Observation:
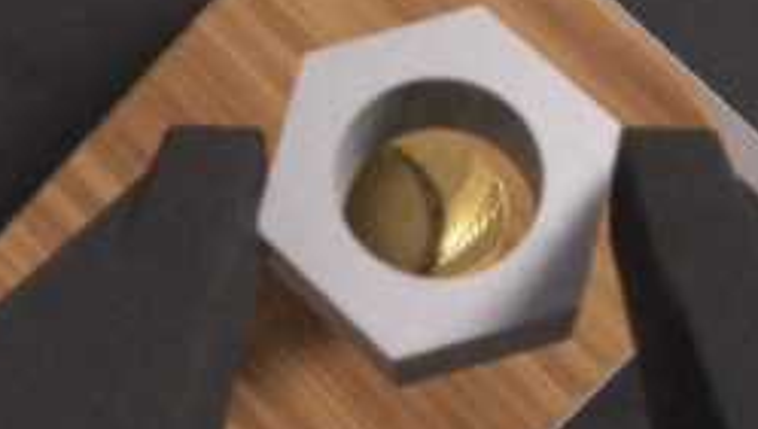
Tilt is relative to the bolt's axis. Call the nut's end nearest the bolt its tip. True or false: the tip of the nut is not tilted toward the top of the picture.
True

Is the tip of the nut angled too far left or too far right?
Too far left

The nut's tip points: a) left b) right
a

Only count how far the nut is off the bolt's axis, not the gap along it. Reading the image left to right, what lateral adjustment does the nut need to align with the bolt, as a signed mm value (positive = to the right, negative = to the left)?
-7.1 mm

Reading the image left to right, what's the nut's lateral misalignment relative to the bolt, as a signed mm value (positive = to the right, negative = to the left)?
+7.1 mm
